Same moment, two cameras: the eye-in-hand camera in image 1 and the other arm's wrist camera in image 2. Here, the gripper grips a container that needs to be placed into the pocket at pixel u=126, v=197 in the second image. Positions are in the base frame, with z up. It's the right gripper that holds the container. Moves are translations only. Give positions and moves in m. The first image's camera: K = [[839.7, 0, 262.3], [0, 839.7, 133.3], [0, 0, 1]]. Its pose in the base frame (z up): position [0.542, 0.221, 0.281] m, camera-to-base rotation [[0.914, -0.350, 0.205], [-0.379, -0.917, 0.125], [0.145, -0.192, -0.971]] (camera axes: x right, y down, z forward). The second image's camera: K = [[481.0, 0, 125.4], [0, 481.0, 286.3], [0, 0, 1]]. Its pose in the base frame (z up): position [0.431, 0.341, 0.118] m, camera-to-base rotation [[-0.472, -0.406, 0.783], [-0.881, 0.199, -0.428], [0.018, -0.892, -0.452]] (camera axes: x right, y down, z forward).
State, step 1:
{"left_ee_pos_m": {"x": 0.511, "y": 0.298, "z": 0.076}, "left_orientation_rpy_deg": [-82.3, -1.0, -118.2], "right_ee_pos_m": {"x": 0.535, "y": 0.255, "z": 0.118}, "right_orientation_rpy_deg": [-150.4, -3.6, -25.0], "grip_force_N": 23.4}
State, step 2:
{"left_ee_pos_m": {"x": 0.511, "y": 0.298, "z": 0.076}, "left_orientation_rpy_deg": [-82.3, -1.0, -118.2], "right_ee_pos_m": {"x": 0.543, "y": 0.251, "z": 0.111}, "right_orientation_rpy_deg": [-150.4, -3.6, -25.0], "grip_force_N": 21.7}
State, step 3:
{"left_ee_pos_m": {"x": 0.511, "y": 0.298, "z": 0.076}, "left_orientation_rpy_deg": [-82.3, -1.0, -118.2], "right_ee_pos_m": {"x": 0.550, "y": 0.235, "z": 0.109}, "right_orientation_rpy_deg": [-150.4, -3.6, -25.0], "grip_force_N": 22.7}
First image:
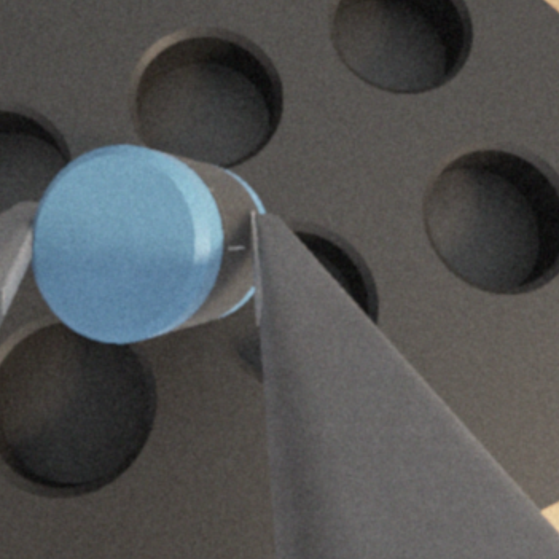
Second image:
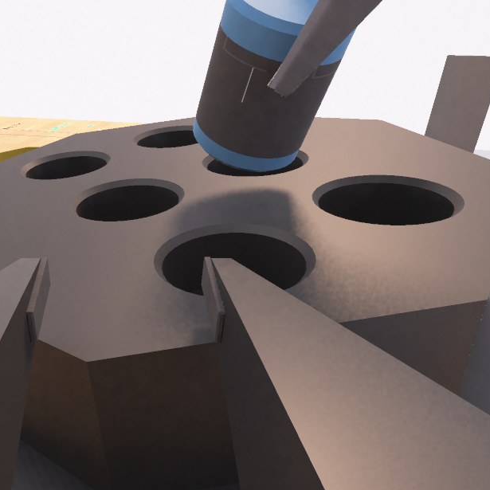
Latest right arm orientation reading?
[-150.4, -3.6, -25.0]

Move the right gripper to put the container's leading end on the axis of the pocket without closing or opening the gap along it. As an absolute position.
{"x": 0.568, "y": 0.272, "z": 0.103}

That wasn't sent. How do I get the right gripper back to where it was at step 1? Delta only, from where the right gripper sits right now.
{"x": -0.015, "y": 0.020, "z": 0.009}

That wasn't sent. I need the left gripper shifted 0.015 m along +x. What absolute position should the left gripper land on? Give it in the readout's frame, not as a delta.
{"x": 0.526, "y": 0.298, "z": 0.076}
